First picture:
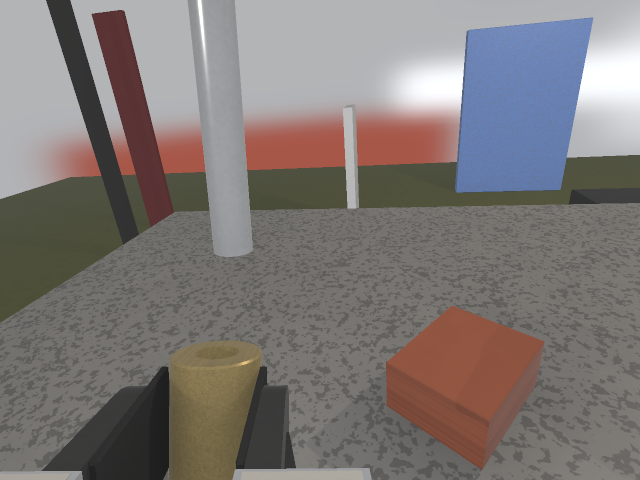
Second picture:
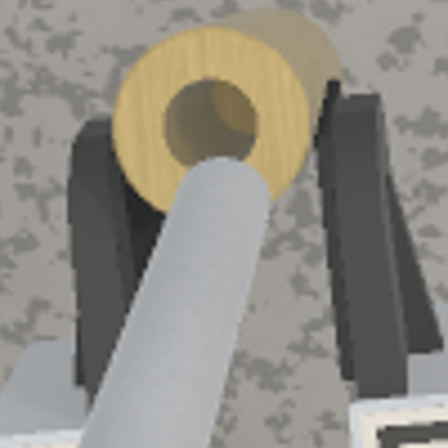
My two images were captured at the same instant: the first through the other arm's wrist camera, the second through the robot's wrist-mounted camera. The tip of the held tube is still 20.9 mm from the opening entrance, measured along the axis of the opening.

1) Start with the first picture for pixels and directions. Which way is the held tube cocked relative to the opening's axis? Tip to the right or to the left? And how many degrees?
Right, 5°

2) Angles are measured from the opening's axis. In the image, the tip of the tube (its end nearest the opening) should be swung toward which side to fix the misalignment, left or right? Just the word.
left

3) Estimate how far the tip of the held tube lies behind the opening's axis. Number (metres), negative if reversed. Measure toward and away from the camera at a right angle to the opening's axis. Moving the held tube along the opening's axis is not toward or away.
-0.0045

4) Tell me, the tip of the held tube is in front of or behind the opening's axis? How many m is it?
In front, 0.0045 m

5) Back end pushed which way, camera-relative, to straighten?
Away from the camera.

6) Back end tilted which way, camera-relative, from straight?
Toward the camera.

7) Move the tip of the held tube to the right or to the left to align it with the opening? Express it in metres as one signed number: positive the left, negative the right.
0.0030

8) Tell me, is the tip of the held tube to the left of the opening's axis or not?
No
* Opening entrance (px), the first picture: [217, 352]
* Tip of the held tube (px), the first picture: [233, 250]
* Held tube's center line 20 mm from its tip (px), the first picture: [224, 144]
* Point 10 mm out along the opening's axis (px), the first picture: [217, 303]
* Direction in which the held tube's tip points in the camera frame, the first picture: [0.02, 0.96, 0.29]
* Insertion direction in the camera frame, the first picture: [-0.01, 1.00, 0.00]
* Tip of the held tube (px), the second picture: [223, 200]
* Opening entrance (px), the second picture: [210, 126]
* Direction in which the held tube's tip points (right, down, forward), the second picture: [-0.01, -0.30, 0.95]
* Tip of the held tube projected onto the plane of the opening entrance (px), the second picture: [257, 163]
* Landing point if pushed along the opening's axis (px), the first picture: [232, 358]

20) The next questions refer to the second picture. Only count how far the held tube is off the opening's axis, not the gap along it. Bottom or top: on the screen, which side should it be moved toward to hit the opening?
top
